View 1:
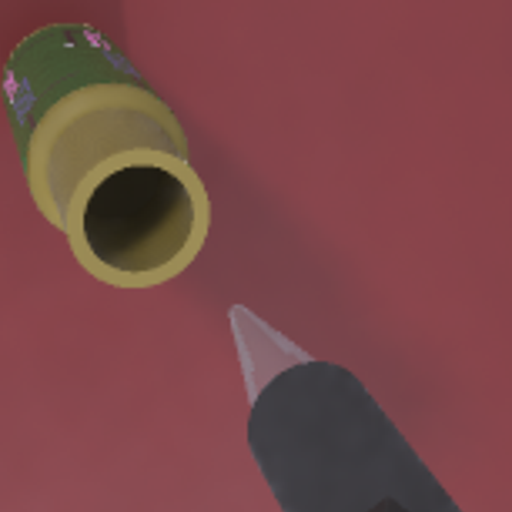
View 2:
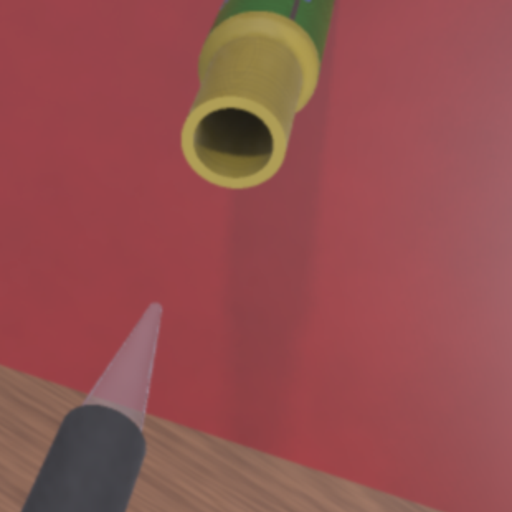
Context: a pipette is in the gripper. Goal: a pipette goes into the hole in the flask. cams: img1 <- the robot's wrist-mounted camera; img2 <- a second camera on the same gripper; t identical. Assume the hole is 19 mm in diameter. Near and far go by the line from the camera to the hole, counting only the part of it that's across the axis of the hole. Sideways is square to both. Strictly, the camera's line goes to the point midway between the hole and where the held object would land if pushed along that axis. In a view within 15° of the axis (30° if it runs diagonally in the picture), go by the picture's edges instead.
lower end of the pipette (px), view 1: (237, 312)
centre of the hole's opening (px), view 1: (139, 218)
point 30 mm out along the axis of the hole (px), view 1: (166, 269)
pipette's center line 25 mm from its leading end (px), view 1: (283, 382)
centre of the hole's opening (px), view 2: (232, 143)
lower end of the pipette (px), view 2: (155, 307)
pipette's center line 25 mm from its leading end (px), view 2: (122, 391)
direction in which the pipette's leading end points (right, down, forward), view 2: [0.34, -0.49, 0.80]
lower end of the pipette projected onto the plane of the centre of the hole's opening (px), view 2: (212, 152)
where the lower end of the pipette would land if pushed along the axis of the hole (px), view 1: (164, 197)
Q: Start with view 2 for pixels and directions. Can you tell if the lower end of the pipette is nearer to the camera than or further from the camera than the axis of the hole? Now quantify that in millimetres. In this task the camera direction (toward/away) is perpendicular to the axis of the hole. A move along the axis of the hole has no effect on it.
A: 4 mm further
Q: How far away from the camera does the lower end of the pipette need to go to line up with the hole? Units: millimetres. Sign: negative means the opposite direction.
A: -4
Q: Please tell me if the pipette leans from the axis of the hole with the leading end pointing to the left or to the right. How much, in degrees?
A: 1° right
